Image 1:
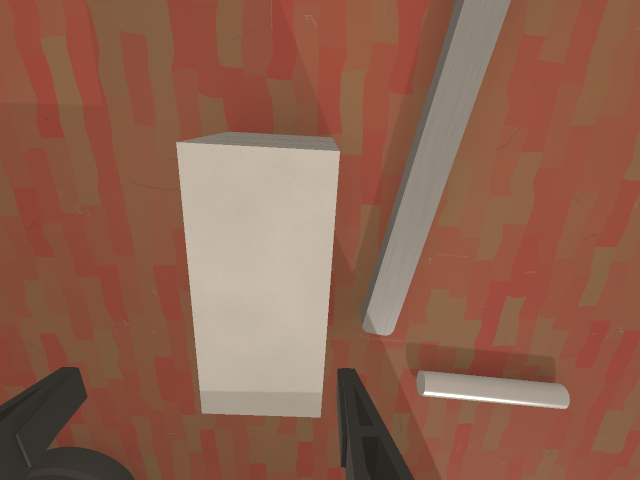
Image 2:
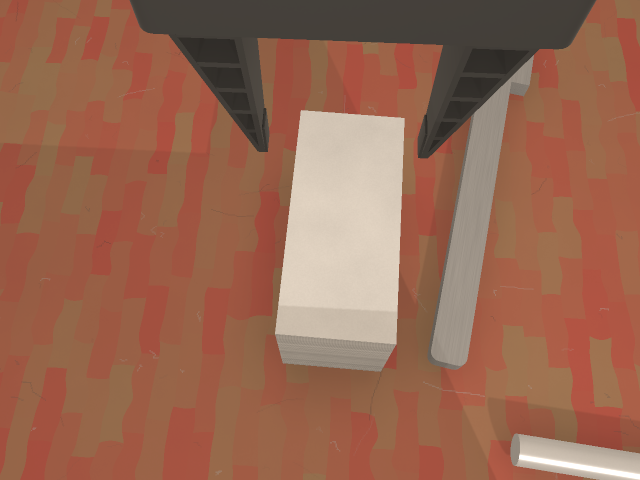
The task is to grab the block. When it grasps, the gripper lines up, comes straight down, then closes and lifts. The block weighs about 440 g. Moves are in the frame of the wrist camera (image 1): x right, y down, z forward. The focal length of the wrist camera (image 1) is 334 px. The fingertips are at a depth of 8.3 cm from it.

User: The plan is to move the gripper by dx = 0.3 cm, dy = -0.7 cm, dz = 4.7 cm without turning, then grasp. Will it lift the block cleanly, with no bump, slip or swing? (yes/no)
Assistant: no

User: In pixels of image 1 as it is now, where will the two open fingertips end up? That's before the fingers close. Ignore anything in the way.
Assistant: (176, 313) and (337, 314)

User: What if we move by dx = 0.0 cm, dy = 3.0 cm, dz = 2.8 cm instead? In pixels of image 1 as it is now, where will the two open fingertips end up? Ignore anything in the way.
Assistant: (143, 436) and (332, 436)

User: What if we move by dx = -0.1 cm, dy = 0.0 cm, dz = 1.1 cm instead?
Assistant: (109, 365) and (333, 366)
